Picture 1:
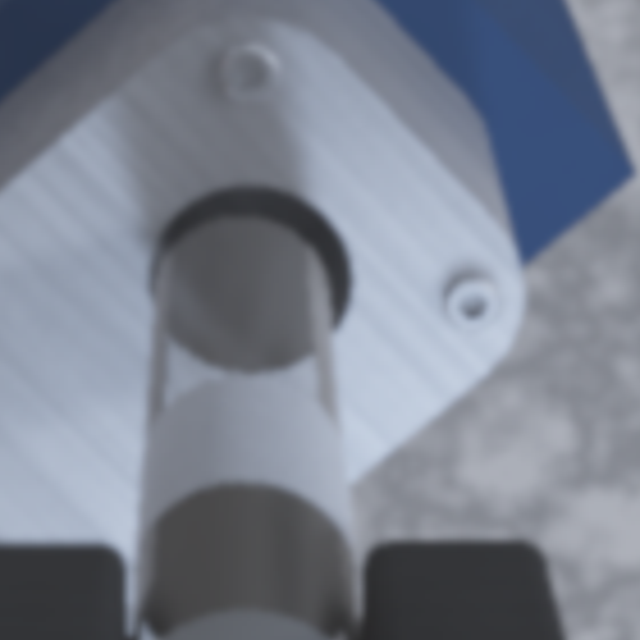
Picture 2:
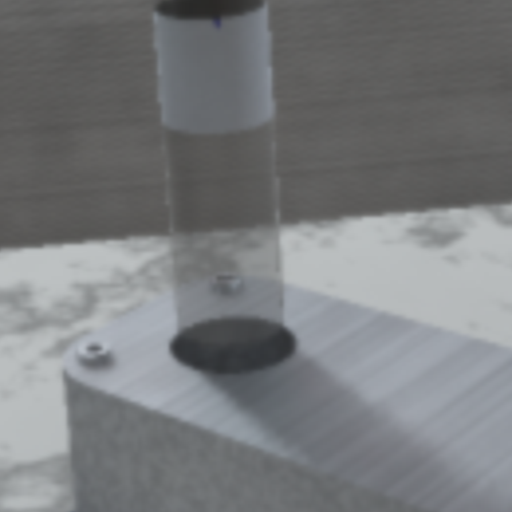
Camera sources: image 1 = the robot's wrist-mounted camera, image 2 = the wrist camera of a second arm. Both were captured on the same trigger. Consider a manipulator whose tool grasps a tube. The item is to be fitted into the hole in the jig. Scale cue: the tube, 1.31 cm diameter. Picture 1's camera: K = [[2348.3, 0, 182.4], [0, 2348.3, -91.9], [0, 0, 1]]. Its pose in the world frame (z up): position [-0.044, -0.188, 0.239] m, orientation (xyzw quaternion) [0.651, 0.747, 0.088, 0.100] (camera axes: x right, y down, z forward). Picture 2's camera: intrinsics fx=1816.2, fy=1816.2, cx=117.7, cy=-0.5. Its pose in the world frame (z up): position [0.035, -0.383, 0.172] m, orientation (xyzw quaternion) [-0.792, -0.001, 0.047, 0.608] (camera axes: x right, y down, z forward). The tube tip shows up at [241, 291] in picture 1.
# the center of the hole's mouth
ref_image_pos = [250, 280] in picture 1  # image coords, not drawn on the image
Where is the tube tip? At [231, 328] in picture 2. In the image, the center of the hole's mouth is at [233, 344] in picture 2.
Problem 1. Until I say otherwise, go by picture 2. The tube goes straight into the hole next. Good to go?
Yes. It's lined up and straight, so guide it straight in.
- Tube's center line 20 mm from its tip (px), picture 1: [242, 416]
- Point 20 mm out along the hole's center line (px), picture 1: [248, 402]
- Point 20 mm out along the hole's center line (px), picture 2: [223, 191]
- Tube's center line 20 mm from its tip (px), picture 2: [221, 172]
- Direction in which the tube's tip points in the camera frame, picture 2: [0.07, 0.97, 0.24]
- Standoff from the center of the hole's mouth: 2 mm
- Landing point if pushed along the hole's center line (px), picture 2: [232, 346]
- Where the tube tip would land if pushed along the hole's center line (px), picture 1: [241, 278]

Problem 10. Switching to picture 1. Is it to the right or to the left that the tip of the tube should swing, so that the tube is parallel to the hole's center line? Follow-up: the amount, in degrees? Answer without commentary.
1° right
